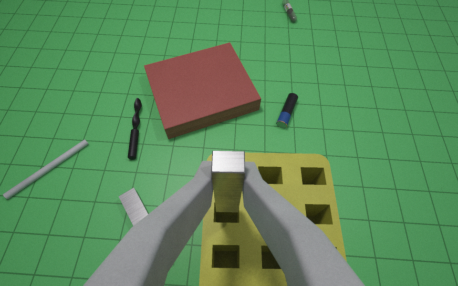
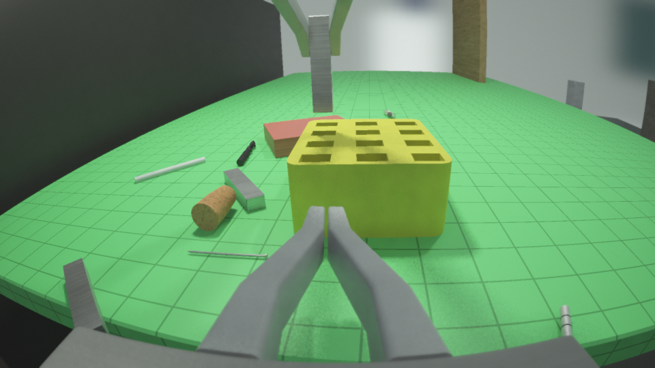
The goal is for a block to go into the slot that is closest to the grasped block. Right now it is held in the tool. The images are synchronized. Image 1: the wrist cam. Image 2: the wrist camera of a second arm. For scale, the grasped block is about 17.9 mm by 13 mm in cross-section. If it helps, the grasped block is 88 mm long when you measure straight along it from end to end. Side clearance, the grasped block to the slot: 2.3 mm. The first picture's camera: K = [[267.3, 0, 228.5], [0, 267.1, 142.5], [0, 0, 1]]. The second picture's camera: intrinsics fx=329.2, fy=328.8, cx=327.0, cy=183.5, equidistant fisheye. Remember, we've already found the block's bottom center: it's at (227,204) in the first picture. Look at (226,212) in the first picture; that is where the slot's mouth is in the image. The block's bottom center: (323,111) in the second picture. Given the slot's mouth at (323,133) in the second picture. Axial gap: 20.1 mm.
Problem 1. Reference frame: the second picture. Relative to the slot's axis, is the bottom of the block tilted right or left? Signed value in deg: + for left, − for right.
0
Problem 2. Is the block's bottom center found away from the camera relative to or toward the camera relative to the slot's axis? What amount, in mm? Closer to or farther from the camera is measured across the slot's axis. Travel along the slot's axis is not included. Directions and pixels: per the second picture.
2 mm away
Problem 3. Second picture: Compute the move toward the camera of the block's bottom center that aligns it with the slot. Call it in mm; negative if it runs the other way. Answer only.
2
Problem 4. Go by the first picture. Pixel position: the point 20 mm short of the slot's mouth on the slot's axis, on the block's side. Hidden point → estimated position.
(226,206)
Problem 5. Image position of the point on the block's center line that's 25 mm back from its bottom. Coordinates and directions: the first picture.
(227,195)
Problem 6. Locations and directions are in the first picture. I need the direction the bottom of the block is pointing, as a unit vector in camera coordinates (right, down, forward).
[-0.01, 0.47, 0.88]
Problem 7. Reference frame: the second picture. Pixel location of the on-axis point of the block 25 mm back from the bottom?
(322,84)
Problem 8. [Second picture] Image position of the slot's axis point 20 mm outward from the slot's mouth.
(322,112)
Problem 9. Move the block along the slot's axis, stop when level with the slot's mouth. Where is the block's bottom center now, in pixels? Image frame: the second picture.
(324,132)
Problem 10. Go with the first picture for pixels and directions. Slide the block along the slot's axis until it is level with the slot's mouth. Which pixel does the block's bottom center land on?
(227,210)
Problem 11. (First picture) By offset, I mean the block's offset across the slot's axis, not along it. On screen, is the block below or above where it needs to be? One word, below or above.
above
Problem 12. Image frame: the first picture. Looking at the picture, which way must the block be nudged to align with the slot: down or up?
Down
